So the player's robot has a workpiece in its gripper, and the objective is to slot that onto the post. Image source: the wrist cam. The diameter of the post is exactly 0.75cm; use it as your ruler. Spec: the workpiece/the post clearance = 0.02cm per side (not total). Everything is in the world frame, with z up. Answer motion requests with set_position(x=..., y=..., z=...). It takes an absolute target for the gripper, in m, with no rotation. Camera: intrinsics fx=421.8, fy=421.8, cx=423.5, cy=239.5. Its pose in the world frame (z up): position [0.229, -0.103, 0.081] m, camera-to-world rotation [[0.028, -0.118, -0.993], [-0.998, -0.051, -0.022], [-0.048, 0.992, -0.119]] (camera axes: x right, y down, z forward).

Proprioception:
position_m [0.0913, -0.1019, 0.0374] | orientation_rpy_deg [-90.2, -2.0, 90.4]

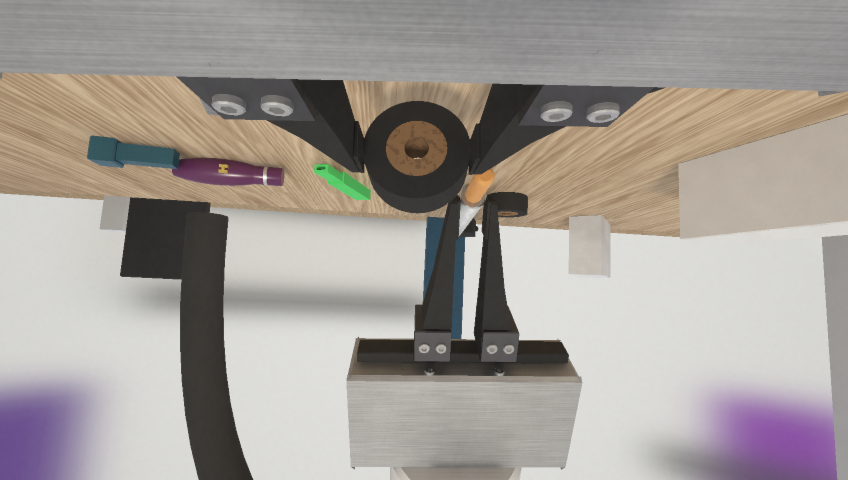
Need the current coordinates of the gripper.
[0.0913, -0.1019, 0.0374]

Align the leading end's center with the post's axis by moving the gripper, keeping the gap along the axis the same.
set_position(x=0.0913, y=-0.1268, z=0.0371)
